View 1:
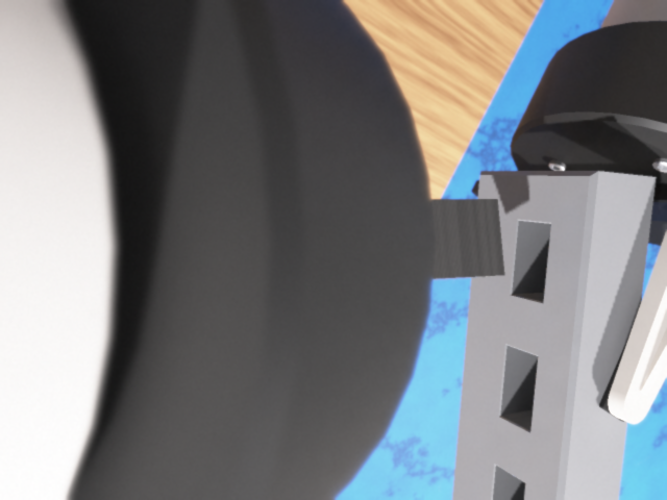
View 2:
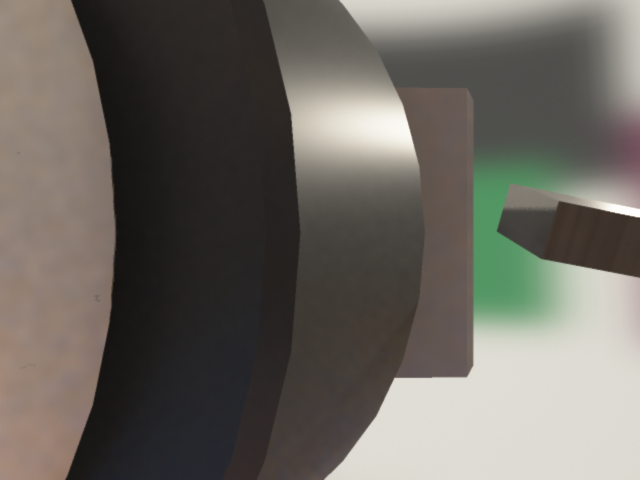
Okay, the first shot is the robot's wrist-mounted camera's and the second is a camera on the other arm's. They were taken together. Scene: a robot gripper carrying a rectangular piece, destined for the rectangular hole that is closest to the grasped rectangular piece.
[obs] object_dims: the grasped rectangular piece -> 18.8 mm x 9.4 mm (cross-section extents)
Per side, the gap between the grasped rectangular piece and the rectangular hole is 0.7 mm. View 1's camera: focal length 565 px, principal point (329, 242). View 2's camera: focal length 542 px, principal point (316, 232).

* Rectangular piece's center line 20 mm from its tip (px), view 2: (632, 239)
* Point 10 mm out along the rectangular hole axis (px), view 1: (502, 260)
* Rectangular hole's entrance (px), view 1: (529, 260)
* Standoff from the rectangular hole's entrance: 14.3 mm

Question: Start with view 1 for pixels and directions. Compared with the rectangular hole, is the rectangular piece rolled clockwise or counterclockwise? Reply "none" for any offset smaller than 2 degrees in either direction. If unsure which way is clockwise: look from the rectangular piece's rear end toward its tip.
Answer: Counterclockwise

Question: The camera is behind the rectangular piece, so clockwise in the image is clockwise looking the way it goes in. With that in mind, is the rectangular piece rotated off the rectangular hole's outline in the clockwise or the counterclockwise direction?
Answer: It's rotated off in the counterclockwise direction.
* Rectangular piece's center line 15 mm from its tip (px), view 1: (437, 240)
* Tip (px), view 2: (524, 217)

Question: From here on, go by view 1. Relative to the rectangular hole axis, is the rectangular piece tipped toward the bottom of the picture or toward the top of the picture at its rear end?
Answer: Down
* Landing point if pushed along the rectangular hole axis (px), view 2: (441, 217)
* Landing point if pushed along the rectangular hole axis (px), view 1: (530, 239)
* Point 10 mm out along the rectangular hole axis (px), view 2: (488, 216)
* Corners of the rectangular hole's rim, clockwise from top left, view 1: (517, 220), (550, 223), (542, 302), (510, 294)

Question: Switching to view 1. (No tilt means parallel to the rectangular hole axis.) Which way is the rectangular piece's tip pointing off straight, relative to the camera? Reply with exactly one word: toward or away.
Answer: toward

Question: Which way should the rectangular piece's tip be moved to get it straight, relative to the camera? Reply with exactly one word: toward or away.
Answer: away
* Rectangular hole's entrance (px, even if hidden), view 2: (433, 216)

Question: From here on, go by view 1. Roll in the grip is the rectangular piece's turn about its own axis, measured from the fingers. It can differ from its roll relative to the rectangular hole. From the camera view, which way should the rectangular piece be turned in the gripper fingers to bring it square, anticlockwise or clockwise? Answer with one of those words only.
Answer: clockwise

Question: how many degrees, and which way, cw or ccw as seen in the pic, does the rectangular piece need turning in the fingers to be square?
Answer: 6° cw
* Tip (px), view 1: (490, 239)
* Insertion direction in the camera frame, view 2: [-1.00, 0.00, -0.03]

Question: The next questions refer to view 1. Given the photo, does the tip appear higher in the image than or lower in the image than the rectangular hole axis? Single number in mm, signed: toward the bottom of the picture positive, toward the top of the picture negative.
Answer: -5.4

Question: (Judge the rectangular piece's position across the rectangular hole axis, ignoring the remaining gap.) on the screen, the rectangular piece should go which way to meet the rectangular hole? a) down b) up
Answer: a

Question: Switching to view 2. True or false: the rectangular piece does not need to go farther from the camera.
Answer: False

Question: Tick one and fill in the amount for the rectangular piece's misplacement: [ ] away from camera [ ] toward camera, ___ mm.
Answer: Toward camera, 5.4 mm
